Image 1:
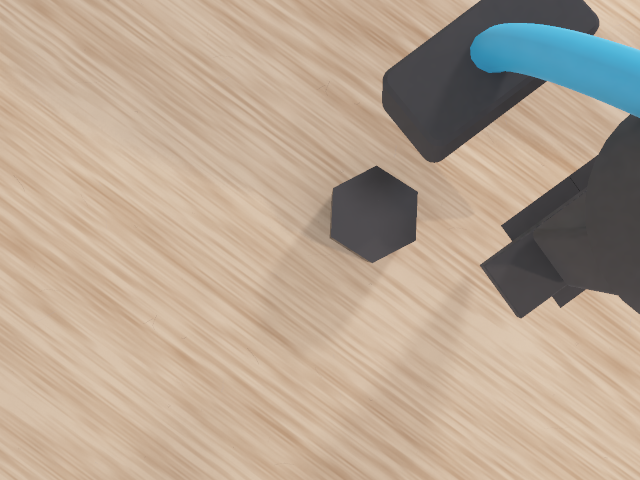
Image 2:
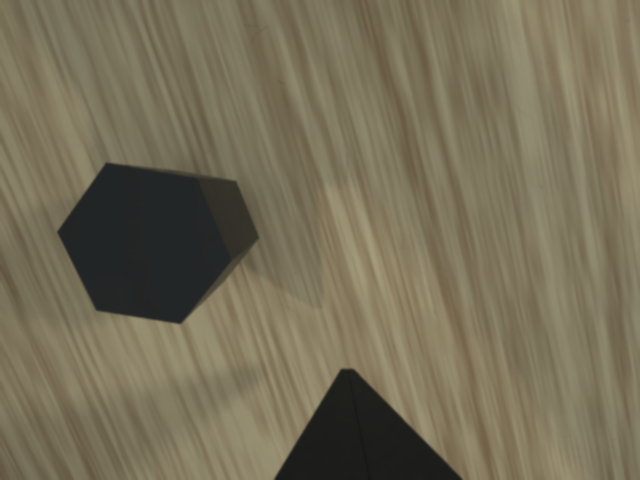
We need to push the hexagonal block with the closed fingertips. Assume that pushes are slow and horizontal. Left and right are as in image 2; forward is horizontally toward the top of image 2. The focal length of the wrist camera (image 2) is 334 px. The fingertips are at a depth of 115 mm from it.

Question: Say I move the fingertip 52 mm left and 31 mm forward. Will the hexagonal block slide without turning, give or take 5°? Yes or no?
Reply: No

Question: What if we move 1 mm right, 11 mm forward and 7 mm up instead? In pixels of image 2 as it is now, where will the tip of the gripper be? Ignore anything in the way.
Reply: [352, 355]

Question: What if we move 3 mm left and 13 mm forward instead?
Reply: [337, 340]

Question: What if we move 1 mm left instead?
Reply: [344, 375]

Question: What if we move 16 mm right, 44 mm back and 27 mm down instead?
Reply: [376, 433]

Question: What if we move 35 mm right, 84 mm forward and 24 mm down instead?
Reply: [437, 133]
